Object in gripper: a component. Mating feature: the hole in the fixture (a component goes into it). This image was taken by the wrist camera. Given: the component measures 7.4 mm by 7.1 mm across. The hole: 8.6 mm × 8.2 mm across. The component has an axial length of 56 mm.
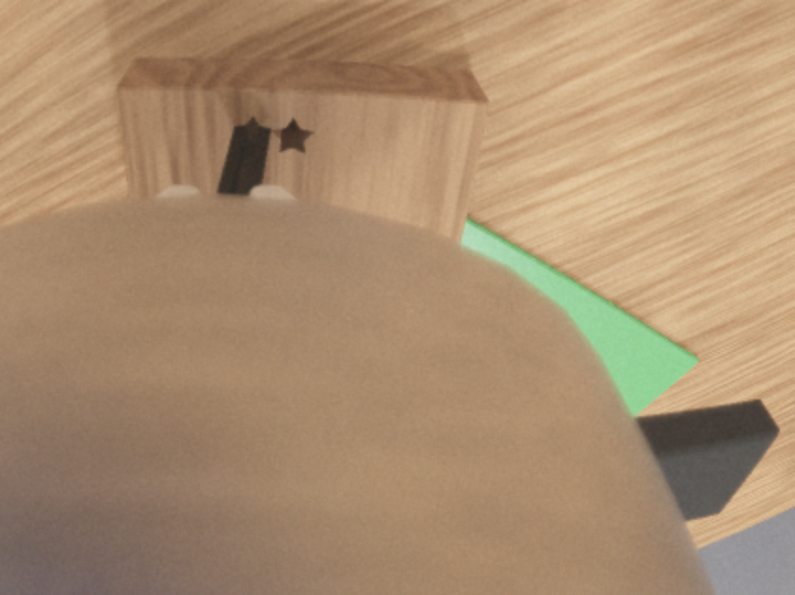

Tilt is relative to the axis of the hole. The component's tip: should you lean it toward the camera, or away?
away
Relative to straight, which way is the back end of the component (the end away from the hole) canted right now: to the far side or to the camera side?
Far side
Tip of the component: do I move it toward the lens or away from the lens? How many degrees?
Away from the lens, 2°
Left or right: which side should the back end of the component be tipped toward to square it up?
Right
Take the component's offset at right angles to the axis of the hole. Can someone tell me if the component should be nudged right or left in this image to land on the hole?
It should be nudged right.
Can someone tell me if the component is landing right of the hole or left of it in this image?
It's landing left of it.
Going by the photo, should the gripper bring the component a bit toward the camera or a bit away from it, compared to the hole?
A bit away from the camera, 1 mm.
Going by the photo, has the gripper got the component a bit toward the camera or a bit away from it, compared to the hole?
A bit toward the camera, 1 mm.
